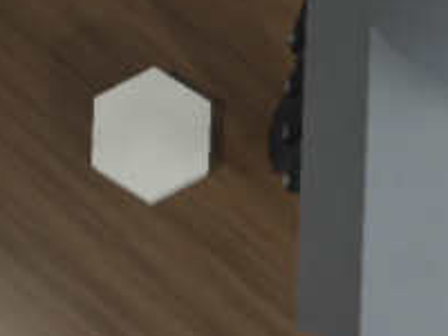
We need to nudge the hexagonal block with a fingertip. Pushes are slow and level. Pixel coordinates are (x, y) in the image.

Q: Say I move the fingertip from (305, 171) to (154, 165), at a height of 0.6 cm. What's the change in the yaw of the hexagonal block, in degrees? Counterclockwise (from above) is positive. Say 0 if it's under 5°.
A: -19
